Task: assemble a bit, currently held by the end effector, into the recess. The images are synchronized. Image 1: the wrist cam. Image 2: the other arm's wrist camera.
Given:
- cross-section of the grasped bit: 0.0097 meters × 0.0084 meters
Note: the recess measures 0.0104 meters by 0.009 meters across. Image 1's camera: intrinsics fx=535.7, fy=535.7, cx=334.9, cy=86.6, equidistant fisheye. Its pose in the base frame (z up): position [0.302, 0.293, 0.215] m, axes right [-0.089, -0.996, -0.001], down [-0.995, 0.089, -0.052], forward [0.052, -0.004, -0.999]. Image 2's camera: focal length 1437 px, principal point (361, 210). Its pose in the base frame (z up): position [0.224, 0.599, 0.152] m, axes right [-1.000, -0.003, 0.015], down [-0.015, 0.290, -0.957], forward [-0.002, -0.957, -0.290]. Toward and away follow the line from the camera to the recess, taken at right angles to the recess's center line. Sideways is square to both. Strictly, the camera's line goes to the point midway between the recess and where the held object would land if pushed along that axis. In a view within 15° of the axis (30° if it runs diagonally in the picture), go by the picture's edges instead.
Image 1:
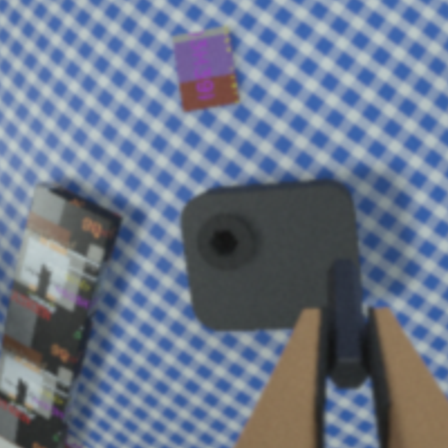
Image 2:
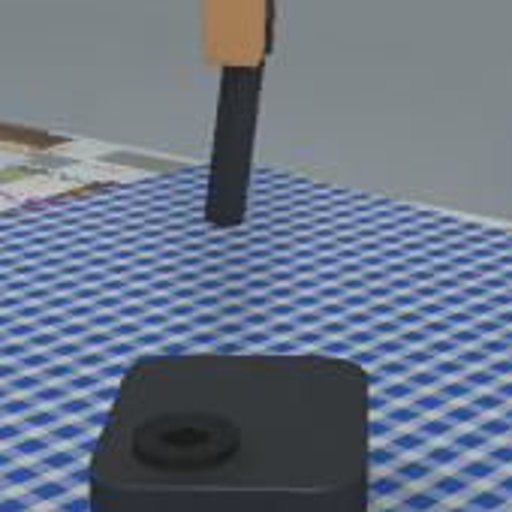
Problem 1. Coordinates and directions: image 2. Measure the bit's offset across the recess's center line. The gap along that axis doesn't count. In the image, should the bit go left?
Yes
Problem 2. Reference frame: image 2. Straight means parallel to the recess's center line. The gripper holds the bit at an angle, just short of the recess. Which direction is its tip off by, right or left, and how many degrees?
Left, 8 degrees
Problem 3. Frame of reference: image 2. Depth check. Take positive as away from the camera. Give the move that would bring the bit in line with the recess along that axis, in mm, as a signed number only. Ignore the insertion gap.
-42
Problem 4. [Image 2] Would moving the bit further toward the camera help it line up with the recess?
Yes
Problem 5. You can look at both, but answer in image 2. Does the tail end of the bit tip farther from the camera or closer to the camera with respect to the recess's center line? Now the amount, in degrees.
1° closer
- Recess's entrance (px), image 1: (224, 243)
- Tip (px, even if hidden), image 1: (343, 270)
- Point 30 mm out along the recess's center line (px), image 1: (205, 265)
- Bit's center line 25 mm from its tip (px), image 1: (345, 309)
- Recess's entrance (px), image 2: (186, 434)
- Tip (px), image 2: (223, 221)
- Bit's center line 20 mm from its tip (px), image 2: (234, 134)
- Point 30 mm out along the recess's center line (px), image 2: (182, 293)
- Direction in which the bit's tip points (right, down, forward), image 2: [-0.15, 0.95, 0.29]
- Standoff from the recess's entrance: 31 mm
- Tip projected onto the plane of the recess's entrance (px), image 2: (225, 352)
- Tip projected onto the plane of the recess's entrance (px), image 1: (341, 246)
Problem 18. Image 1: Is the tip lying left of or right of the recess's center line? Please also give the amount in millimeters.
40 mm right
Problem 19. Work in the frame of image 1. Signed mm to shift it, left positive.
40 mm
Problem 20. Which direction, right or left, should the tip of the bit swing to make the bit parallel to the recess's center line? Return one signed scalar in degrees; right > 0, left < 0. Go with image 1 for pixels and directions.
+3
